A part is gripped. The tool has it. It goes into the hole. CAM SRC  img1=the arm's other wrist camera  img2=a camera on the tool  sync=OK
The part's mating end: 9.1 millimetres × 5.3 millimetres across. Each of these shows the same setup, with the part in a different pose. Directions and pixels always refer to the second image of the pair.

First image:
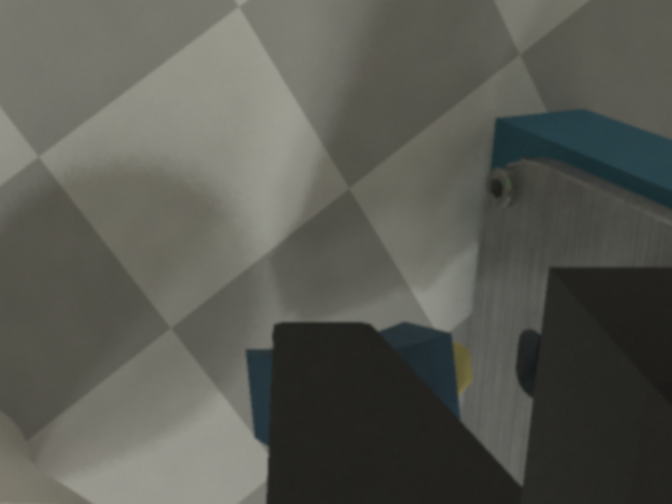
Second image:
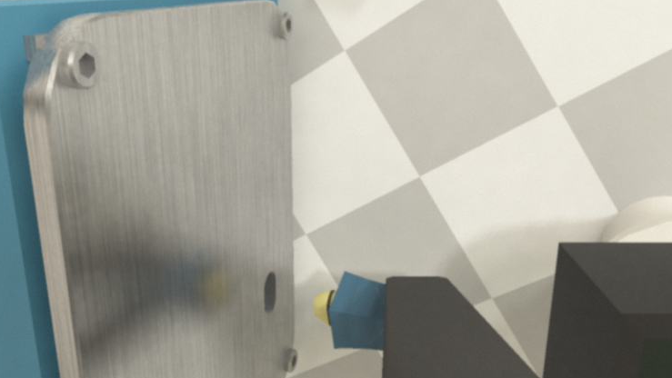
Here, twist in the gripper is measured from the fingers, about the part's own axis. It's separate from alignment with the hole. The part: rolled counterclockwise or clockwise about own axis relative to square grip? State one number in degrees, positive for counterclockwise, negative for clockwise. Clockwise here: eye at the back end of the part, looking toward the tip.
18
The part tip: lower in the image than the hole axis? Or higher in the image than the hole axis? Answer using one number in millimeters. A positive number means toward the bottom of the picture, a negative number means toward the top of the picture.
0.9
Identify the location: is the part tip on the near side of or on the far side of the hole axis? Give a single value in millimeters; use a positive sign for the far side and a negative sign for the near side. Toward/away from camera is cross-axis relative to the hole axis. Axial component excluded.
1.4
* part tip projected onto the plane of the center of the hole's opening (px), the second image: (271, 297)
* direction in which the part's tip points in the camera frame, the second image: [-0.95, -0.09, 0.31]

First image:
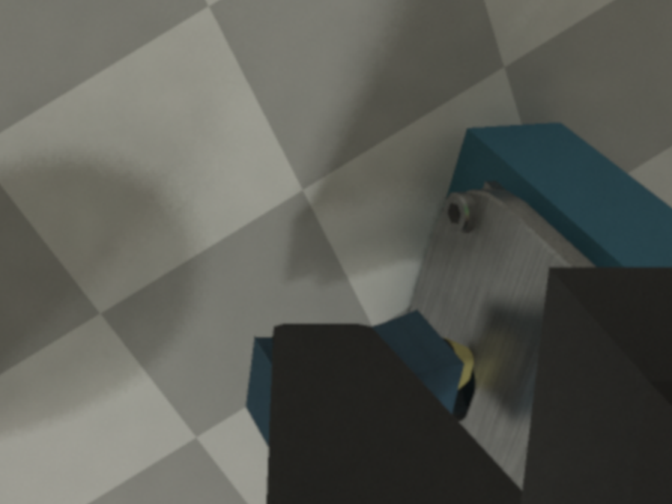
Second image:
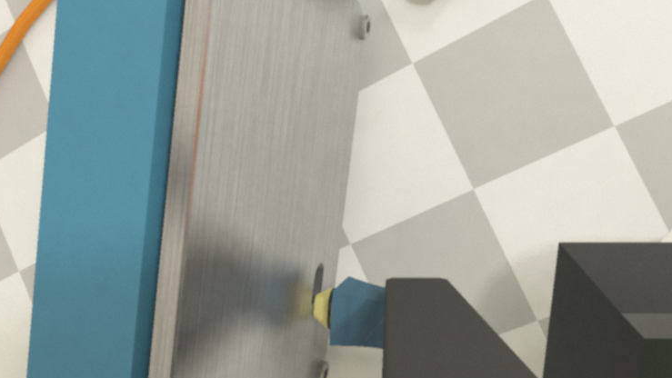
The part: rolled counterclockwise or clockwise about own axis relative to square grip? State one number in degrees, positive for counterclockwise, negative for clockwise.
-11
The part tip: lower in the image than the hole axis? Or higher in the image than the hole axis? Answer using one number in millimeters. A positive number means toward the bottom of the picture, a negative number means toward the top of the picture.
4.3
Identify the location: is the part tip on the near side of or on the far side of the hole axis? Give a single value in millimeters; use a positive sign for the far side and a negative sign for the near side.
1.3
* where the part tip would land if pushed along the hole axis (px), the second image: (315, 305)
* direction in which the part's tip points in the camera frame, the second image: [-0.95, -0.09, 0.31]
